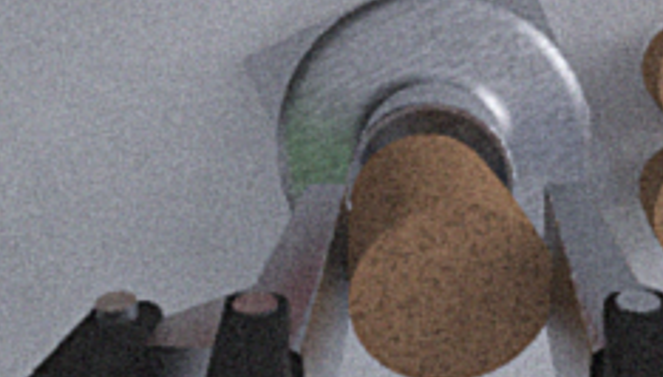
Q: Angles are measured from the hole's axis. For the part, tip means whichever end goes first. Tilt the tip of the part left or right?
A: Right
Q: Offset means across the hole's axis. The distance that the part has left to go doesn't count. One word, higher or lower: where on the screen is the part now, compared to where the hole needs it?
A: higher
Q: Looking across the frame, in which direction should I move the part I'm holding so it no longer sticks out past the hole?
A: To the right.
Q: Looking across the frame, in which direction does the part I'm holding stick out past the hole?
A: To the left.
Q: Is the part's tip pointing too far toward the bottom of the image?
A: No
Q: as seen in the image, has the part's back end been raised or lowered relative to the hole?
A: it's been lowered.
